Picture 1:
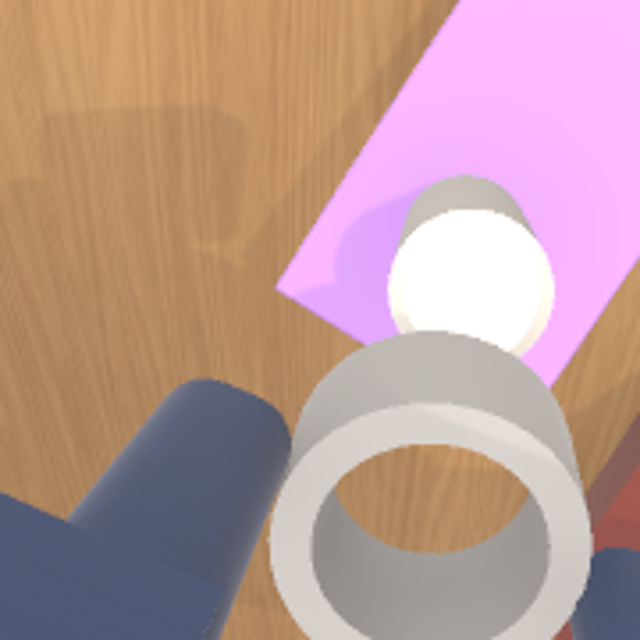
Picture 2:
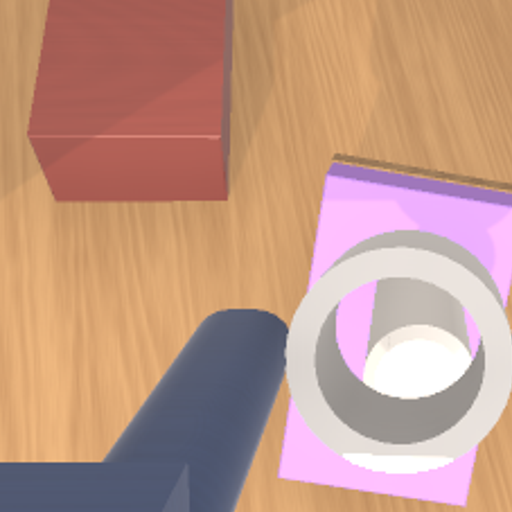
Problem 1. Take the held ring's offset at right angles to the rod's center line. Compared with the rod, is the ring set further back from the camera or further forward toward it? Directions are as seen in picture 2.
Further forward

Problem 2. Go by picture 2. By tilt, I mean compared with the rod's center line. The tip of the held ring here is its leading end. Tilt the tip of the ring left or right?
Left

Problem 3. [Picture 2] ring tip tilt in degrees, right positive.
3

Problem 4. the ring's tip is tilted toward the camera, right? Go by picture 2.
no

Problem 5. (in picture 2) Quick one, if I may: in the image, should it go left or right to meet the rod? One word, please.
right
